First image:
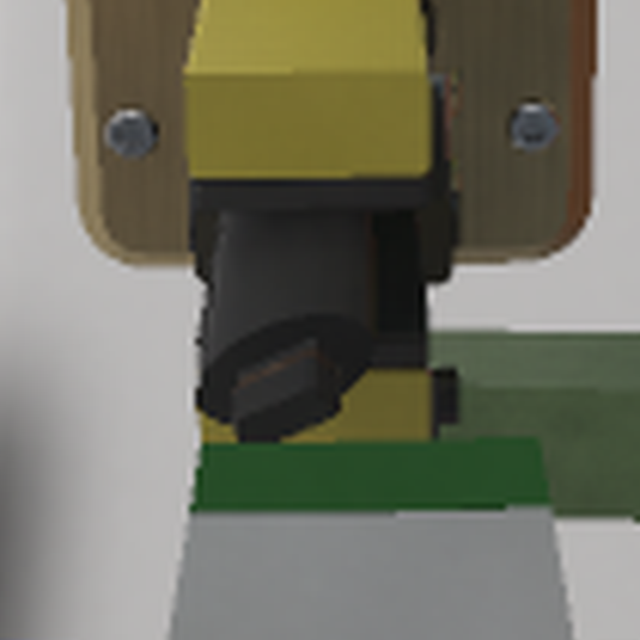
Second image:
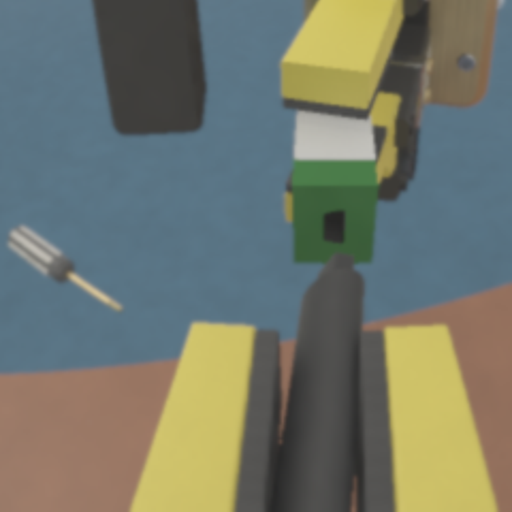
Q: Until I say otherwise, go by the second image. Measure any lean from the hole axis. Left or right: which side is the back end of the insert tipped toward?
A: Left
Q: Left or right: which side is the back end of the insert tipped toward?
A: Left
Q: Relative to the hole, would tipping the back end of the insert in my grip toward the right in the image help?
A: Yes
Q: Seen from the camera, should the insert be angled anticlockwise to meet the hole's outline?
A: Yes
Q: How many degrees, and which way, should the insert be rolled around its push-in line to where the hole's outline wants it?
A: 27.5° counterclockwise.
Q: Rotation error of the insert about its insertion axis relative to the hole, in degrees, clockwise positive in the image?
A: +27.5
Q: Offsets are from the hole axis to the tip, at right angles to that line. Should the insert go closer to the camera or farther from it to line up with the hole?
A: Farther
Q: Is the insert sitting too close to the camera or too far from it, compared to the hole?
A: Too close
